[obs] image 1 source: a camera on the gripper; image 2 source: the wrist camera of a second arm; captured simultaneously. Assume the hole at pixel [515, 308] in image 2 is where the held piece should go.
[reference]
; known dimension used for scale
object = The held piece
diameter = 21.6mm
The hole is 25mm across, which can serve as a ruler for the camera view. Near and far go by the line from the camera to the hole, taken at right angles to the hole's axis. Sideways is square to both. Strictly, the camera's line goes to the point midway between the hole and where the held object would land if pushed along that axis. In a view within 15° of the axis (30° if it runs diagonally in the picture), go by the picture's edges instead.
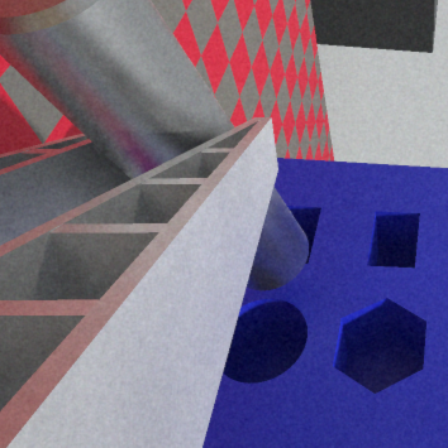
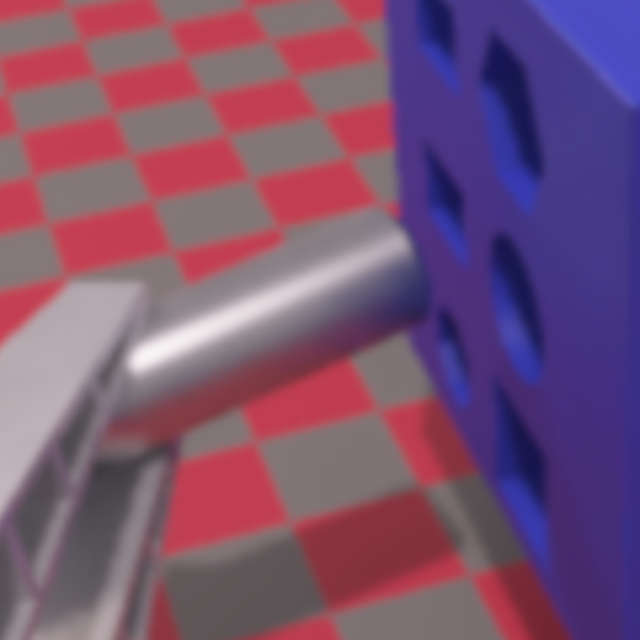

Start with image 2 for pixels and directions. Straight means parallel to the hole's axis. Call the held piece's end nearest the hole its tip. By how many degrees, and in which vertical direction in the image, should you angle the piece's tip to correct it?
11° down
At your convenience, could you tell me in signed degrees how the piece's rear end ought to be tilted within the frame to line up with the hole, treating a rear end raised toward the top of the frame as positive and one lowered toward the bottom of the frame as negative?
+11°
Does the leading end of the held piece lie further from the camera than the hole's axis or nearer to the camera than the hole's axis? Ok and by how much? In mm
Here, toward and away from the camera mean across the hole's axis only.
15.6 mm further
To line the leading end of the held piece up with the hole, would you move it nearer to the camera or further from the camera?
Nearer
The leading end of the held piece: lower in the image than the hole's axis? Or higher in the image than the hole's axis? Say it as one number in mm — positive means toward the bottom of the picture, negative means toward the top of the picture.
-11.3
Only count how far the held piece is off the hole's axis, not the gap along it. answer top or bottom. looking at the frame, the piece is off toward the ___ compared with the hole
top
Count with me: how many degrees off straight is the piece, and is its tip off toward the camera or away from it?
5 degrees, away from the camera.
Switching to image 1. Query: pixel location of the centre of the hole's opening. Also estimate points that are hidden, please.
(261, 338)
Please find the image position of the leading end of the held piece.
(272, 256)
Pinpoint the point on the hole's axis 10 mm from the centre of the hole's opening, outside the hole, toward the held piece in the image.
(254, 322)
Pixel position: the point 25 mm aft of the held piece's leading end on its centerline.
(240, 218)
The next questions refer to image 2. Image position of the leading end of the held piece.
(405, 261)
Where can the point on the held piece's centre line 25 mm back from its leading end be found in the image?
(271, 321)
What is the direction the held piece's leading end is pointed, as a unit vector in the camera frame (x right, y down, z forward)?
[0.88, -0.39, 0.27]
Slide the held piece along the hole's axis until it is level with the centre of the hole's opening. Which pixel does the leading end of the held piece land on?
(475, 246)
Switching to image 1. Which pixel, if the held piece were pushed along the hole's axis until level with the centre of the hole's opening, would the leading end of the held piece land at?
(279, 278)
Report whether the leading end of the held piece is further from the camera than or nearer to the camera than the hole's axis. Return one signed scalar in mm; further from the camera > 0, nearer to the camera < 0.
16.6
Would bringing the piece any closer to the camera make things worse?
No
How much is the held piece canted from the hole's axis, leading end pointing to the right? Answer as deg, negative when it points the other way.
11
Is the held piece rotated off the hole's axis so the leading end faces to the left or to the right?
Right
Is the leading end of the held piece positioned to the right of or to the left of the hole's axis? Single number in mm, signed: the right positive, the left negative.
9.8
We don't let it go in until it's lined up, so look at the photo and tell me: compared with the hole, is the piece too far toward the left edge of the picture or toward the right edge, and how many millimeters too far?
Toward the right edge, 9.8 mm
